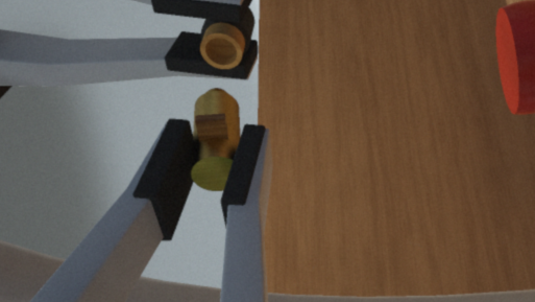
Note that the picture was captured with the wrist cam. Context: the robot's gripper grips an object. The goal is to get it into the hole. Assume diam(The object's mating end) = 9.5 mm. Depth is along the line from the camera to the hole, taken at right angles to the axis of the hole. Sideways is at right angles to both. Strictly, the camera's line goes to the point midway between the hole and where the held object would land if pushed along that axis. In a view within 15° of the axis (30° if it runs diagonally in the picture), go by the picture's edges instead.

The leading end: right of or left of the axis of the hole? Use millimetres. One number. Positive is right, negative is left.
3.0
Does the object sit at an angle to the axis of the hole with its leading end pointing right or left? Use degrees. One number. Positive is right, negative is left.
-9
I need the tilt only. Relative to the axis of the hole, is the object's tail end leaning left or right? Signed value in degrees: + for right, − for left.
9
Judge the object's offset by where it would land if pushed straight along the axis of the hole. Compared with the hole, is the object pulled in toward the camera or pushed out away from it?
Pushed out
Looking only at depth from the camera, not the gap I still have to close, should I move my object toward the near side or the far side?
Toward the near side.
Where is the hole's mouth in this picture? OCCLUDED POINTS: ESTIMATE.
(221, 51)
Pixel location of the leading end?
(217, 97)
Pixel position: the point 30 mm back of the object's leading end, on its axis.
(217, 159)
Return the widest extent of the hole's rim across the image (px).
33 px
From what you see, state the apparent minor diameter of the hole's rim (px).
26 px
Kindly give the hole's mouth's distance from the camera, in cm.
18.9 cm
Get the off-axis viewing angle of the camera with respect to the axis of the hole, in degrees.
35 degrees
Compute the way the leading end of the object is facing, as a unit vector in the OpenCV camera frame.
[-0.19, -0.71, 0.68]
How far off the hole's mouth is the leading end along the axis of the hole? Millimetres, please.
15.9 mm
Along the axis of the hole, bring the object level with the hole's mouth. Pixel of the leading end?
(225, 70)
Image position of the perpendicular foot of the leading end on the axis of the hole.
(212, 78)
